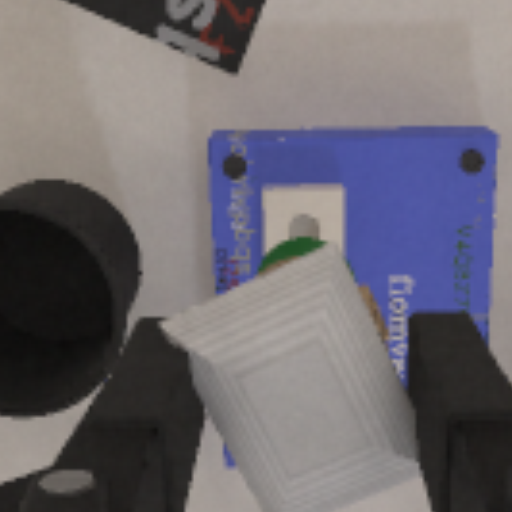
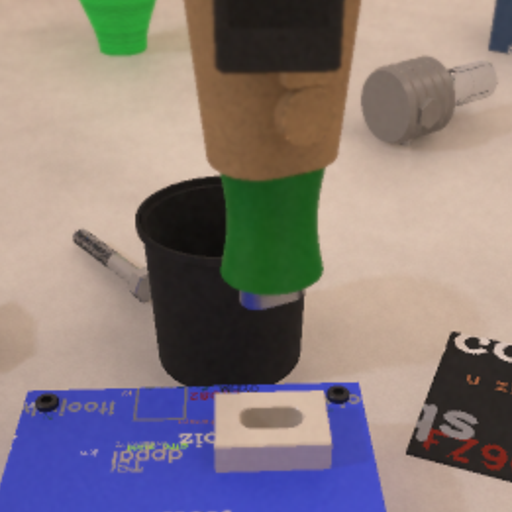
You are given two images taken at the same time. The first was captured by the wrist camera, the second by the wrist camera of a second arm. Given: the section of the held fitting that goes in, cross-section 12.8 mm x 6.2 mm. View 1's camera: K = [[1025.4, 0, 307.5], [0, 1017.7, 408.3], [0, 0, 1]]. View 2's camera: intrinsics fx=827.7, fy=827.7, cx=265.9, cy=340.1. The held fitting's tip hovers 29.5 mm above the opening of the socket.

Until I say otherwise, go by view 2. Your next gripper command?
Roll the held fitting 24 degrees clockwise, as seen from its back end. Then guide it straight in.
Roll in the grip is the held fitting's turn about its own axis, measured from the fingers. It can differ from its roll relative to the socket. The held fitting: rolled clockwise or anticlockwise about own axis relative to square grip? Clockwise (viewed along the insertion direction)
anticlockwise
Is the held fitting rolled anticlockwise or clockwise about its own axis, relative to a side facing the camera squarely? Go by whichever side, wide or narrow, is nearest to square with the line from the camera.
anticlockwise
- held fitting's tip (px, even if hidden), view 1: [306, 280]
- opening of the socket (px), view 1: [304, 245]
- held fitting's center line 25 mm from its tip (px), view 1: [305, 318]
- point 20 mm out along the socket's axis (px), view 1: [304, 268]
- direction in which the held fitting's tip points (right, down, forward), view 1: [0.00, -0.37, 0.93]
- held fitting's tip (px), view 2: [272, 297]
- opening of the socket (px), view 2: [271, 416]
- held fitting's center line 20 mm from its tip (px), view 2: [272, 199]
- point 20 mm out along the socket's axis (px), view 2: [271, 338]
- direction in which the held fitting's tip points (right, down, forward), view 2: [0.00, 0.82, 0.58]
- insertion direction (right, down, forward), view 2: [0.00, 0.81, 0.59]
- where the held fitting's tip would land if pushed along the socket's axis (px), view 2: [271, 417]
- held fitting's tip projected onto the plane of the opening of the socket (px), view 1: [304, 245]
